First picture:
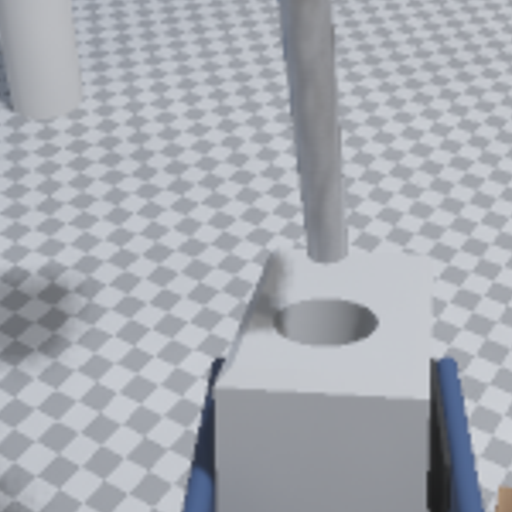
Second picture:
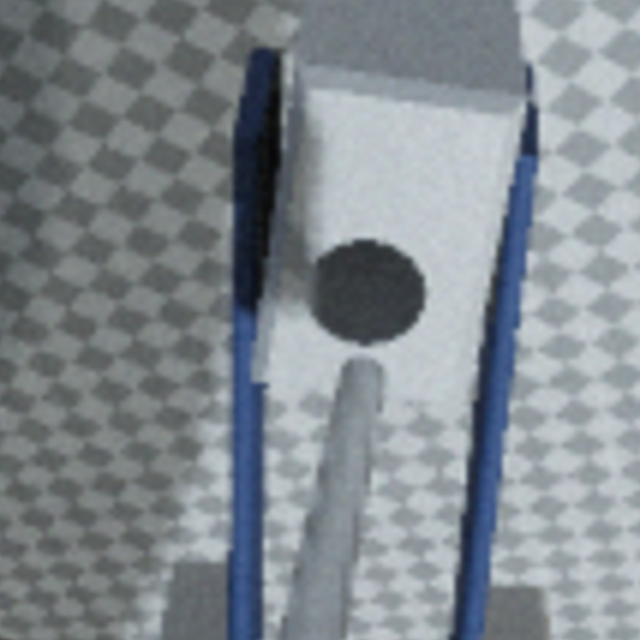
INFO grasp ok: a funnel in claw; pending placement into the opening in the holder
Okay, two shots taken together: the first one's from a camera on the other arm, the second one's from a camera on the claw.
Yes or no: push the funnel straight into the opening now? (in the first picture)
No. Tilt the funnel's tail end 5 degrees to the right and 9 degrees away from the viewer, pivoting on its leading end. Shift the funnel 3.7 mm away from the viewer. Then slide it straight in.
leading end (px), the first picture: (328, 252)
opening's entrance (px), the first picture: (325, 321)
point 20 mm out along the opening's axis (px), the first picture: (326, 172)
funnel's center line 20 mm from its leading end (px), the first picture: (314, 102)
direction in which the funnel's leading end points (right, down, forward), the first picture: [0.08, 0.91, 0.40]
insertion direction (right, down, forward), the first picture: [-0.01, 0.97, 0.25]
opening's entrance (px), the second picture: (365, 293)
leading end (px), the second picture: (363, 373)
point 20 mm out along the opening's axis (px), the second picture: (359, 389)
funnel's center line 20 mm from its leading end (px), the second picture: (337, 505)
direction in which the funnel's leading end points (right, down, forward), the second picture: [0.16, -0.61, 0.78]
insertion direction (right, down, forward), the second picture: [0.07, -0.48, 0.87]
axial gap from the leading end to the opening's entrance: 10.9 mm
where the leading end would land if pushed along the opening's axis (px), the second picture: (366, 322)
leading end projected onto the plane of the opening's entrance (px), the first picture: (327, 334)

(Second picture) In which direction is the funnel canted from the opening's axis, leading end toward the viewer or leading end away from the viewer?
toward
